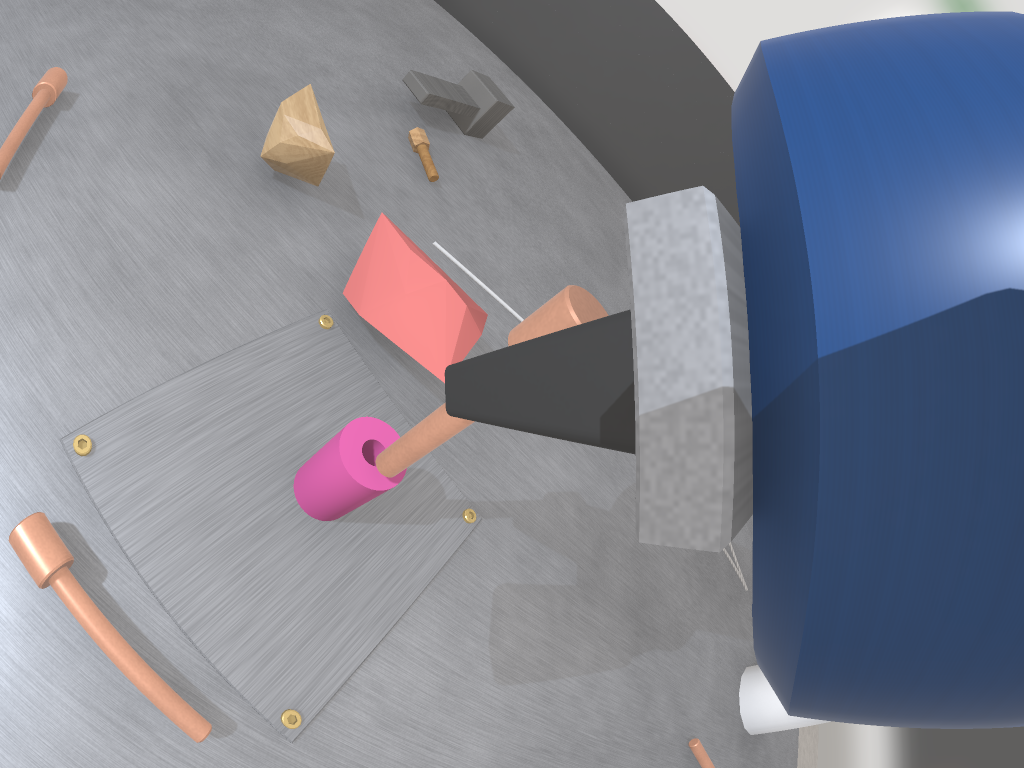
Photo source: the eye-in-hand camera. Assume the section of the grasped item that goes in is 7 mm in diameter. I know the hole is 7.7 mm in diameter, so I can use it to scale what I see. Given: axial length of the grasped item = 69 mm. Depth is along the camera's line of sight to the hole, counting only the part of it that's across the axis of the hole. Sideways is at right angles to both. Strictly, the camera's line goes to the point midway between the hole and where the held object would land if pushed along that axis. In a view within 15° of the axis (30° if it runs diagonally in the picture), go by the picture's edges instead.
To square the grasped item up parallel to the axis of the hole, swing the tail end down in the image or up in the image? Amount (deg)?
2° down
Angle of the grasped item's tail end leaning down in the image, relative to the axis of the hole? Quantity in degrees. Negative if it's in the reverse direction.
-2
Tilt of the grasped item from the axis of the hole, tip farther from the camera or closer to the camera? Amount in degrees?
1° closer
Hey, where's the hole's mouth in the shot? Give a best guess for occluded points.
(374, 452)
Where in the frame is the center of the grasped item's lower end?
(386, 465)
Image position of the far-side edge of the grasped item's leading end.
(393, 460)
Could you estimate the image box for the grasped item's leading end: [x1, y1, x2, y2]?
[376, 455, 395, 476]
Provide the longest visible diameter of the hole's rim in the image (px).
29
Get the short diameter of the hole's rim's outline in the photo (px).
23
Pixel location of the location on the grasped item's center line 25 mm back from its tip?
(441, 425)
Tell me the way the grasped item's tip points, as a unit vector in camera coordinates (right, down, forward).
[-0.67, 0.46, 0.58]
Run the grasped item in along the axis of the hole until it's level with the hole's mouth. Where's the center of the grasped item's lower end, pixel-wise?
(380, 469)
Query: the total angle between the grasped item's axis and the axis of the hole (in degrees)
2
